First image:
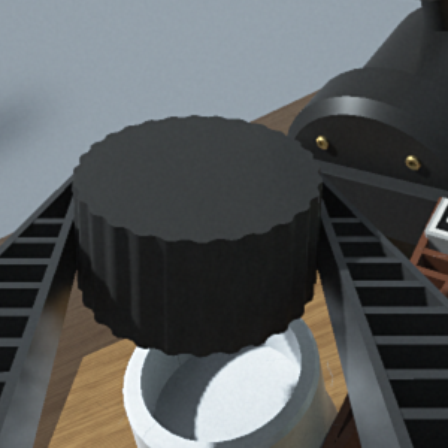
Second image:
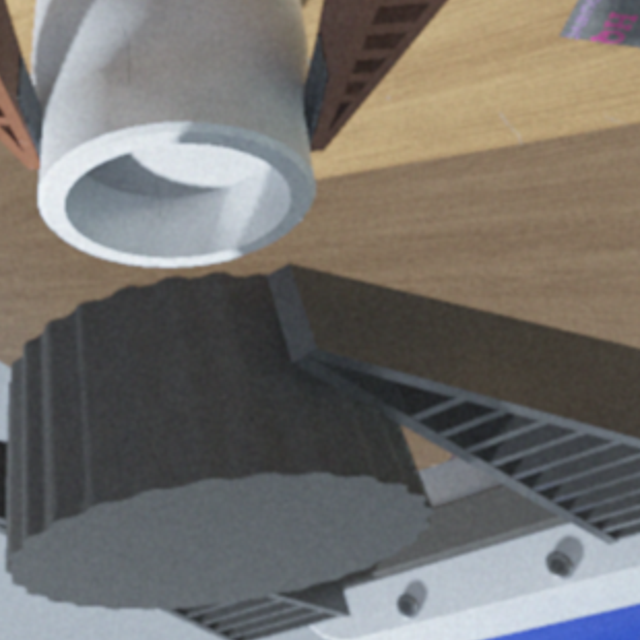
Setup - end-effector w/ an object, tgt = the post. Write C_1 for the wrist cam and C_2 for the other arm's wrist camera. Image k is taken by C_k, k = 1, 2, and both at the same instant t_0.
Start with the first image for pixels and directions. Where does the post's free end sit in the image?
(219,364)

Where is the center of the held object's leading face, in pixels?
(197,266)

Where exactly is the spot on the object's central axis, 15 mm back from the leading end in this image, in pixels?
(197,211)

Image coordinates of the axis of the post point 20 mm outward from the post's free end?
(204,303)

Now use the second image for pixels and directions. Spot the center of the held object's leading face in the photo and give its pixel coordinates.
(186,376)

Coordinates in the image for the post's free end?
(175,209)

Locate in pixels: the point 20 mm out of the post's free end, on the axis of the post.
(180,309)

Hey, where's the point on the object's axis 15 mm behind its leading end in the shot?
(202,469)

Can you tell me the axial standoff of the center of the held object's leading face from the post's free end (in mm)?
31.7

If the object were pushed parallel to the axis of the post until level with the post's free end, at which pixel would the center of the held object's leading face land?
(177,208)

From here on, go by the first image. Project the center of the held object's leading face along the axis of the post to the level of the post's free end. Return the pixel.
(221,363)

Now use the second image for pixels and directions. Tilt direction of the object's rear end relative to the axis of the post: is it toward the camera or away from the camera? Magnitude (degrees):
10° toward

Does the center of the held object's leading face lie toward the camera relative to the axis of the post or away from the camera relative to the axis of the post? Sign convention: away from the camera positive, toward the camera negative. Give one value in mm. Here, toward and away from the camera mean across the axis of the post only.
-0.3

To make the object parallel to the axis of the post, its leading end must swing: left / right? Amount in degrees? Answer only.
6° right

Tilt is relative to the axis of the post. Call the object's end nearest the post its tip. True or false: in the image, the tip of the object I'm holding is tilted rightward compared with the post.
False
